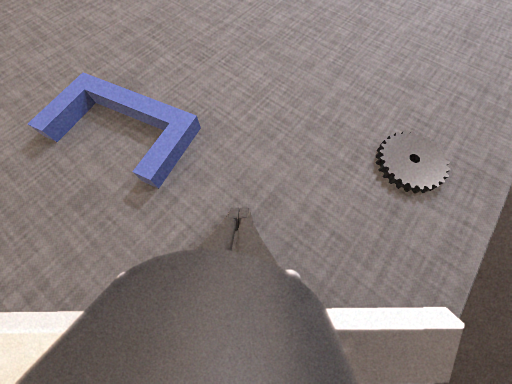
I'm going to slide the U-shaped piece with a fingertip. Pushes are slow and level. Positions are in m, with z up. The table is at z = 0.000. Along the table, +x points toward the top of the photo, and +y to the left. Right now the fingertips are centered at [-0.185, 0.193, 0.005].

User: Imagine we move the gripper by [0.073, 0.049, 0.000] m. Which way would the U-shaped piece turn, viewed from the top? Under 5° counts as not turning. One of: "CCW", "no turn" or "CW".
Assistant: CCW

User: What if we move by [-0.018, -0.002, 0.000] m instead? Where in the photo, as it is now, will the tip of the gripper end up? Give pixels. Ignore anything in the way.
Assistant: [242, 241]

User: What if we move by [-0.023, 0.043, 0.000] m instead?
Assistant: [167, 250]
